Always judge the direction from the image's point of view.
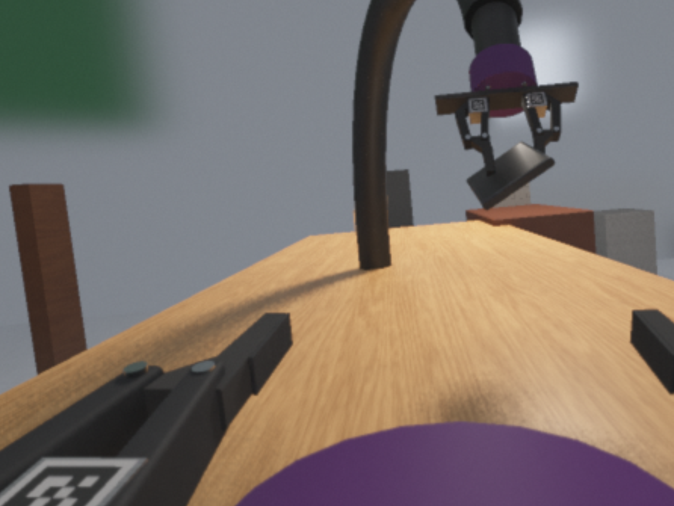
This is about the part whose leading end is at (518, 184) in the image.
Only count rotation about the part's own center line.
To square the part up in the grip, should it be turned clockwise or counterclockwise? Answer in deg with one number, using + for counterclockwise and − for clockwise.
-29.1
